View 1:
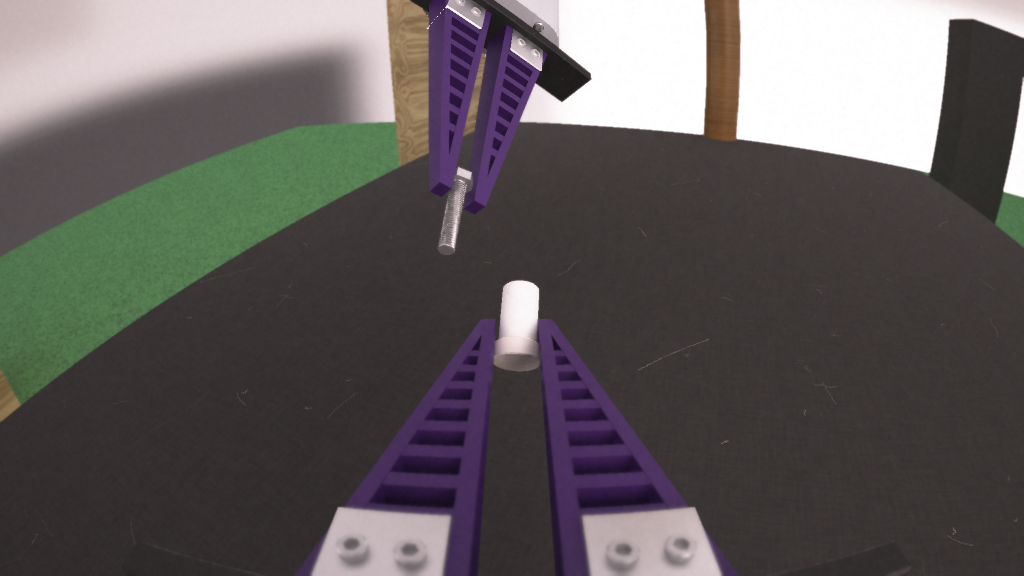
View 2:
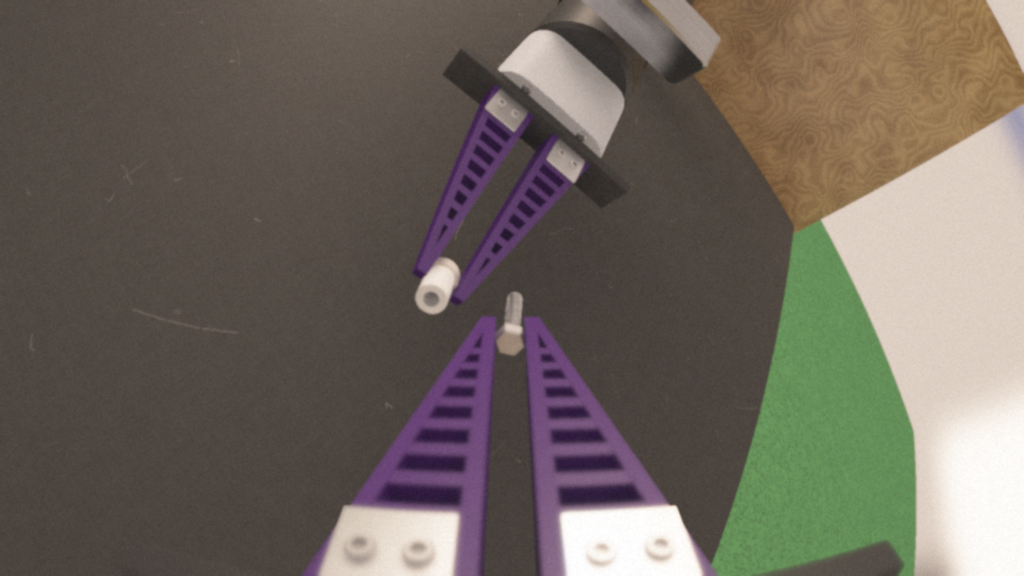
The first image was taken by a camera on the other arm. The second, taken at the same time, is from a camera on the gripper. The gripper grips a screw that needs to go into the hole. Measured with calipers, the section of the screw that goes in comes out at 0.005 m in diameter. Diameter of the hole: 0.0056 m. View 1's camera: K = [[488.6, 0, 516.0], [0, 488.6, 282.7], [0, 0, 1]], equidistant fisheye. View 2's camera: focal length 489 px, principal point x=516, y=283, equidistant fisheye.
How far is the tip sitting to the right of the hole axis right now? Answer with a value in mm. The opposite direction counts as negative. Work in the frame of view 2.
+26.9

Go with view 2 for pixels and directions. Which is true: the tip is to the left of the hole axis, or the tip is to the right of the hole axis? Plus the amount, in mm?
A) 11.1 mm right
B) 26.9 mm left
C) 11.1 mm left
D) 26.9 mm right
D

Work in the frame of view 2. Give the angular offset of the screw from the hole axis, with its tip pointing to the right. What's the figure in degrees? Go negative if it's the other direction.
+1

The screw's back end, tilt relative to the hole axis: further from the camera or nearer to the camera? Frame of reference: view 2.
Further

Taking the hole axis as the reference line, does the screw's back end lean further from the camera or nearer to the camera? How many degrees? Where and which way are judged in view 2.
Further, 3 degrees

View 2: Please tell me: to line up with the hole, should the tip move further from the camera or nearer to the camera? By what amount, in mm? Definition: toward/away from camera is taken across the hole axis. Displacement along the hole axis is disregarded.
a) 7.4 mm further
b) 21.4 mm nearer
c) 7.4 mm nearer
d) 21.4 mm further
a

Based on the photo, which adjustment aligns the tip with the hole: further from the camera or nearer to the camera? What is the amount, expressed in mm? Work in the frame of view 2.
Further, 7.4 mm
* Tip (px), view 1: x=446, y=250
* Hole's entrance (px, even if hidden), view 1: x=521, y=289
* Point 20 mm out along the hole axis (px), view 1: x=524, y=236
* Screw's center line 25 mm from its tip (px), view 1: x=458, y=186
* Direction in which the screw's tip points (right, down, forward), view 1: [-0.06, 0.83, -0.56]
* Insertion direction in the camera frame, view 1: [-0.06, 0.86, -0.51]
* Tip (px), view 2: x=514, y=298
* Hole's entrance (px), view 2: x=431, y=299
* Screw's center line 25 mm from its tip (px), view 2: x=510, y=336
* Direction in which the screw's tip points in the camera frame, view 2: [0.04, -0.39, 0.92]
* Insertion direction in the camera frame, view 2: [0.01, -0.36, 0.93]
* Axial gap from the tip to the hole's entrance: 0.3 mm
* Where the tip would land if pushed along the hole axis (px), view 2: x=514, y=298
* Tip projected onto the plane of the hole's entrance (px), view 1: x=445, y=251

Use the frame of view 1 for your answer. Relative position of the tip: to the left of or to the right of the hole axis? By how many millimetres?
Left, 22.8 mm

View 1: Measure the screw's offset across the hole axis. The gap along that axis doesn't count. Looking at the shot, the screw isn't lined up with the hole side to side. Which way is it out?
Left
